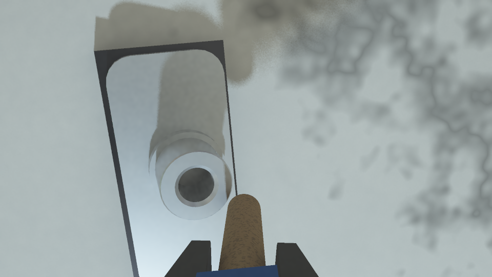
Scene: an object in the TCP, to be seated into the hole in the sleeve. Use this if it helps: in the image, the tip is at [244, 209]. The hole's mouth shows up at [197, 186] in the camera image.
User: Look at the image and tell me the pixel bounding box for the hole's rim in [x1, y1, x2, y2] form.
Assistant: [178, 168, 215, 203]
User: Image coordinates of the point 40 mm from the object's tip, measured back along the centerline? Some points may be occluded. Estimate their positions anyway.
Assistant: [242, 270]
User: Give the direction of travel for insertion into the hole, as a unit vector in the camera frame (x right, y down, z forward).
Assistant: [-0.29, -0.23, 0.93]
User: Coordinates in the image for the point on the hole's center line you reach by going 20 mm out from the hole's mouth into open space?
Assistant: [209, 211]
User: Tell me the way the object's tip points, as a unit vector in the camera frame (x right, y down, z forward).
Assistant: [0.01, -0.17, 0.99]
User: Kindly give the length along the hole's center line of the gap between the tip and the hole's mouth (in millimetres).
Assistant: 2 mm
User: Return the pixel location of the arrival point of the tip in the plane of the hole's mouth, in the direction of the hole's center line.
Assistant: [242, 207]
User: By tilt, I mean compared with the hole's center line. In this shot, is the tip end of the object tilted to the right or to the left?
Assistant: It's tilted to the right.
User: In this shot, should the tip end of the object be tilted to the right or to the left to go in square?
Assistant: It should be tilted to the left.
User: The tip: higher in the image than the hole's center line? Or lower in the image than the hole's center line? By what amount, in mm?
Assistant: Lower, 9 mm
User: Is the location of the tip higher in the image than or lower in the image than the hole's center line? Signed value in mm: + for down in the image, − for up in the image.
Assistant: 9
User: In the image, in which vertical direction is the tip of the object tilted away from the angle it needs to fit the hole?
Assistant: Down
